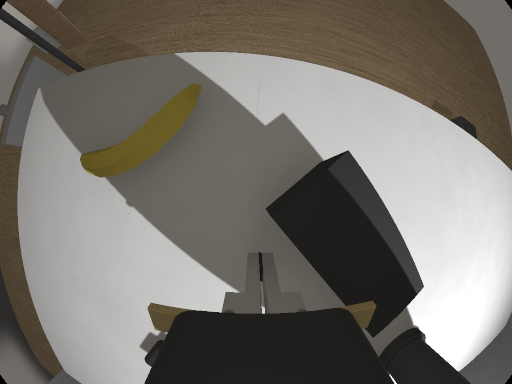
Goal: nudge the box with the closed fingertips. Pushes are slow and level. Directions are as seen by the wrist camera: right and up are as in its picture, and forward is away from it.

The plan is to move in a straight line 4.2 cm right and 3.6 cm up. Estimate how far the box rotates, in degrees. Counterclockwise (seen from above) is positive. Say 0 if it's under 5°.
-20
